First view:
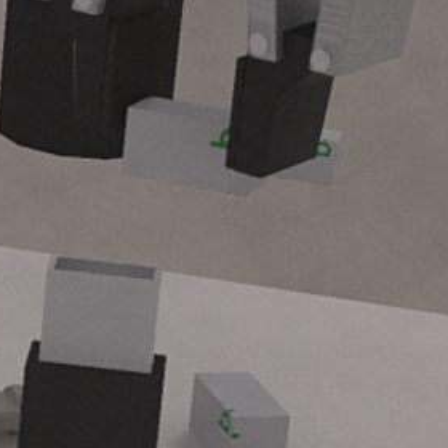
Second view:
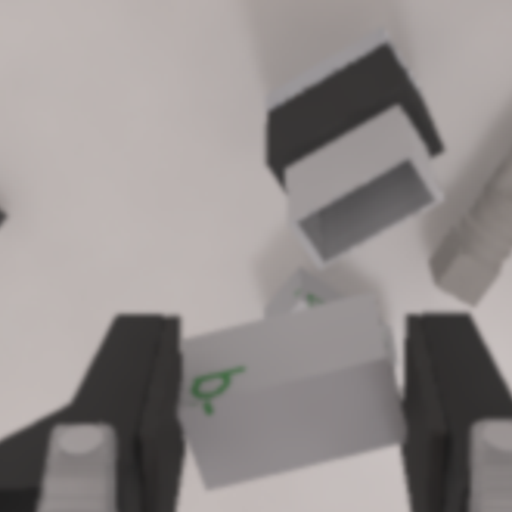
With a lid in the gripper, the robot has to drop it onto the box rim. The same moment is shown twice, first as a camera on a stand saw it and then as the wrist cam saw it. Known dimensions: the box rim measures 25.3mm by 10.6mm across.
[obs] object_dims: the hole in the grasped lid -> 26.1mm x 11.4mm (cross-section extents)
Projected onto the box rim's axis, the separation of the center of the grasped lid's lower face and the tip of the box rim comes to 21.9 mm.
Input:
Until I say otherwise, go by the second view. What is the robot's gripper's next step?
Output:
Swing the lid's back end 2.4 degrees toward the camera, pivoting on its leading end. Twist it 17.1 degrees counterclockwise, as seen from its back end. Move the lid 14 mm right and 11 mm toward the camera. Then push it straight on.
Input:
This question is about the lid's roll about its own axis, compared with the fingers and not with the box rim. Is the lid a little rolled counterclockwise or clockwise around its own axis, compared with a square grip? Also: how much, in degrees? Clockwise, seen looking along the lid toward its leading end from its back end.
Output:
14.3 degrees counterclockwise
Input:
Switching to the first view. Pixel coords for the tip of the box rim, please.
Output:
(105, 268)
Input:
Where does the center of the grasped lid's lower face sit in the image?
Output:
(194, 179)
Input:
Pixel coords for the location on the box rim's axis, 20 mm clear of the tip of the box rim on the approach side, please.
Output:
(113, 183)
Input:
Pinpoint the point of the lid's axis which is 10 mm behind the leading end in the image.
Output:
(199, 135)
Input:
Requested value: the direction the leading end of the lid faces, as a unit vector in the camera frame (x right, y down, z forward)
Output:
[-0.07, 0.96, 0.28]
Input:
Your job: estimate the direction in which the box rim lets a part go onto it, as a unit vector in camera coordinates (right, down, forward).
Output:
[-0.06, 0.95, 0.32]
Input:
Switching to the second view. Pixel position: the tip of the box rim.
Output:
(366, 211)
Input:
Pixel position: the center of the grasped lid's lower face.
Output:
(290, 353)
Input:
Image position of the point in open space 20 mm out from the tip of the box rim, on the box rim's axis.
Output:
(378, 273)
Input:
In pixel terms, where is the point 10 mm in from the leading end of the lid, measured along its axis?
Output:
(293, 398)
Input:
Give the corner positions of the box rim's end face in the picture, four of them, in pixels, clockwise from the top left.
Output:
(286, 223), (415, 150), (445, 199), (319, 270)
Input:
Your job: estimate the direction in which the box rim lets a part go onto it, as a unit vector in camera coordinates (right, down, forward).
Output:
[-0.03, -0.28, 0.96]
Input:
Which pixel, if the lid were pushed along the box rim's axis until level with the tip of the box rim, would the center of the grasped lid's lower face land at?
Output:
(288, 275)
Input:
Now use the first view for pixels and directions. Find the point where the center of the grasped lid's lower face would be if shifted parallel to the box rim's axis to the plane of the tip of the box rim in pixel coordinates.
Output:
(184, 272)
